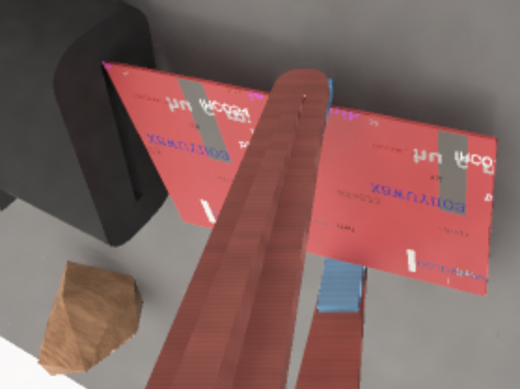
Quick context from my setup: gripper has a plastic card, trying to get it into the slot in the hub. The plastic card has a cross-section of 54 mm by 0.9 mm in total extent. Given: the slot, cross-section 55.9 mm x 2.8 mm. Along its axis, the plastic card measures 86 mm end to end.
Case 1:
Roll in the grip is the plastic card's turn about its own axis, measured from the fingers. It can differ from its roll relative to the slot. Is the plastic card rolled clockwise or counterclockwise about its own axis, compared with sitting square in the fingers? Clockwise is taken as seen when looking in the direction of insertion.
clockwise
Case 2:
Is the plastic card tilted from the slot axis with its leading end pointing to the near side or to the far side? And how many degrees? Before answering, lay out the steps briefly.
If it were straight, the plastic card would be seen about 64° from end-on
It's seen about 52° from end-on
Its rear end leans 64 - 52 = 12° to the near side, so its leading end points to the far side
So: 12° to the far side
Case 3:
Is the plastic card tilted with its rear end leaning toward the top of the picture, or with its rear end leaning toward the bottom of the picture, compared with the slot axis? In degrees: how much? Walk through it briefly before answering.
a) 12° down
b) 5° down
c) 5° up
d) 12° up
Leading end at (148, 151)
50 mm back along its center line: (338, 193)
If it were straight, that would be at (330, 244)
The difference has a component of 46.6 px toward the top of the picture
At about 4.33 px/mm, that's 46.6 / 4.33 = 10.8 mm
Its rear end leans asin(10.8 / 50) = 12° that way, so its leading end points toward the bottom of the picture
So: d
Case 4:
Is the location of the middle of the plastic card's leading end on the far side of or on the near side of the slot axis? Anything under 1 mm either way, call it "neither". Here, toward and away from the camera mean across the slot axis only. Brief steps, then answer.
Leading end at (148, 151), slot at (125, 139)
Gap along the axis ≈ 8.1 mm
Pushed straight in, it lands at (119, 136)
Its miss has a component of 6.8 px to the near side
Scale that way ≈ 2.13 px/mm
Offset = 6.8 / 2.13 = 3.2 mm
So: near side
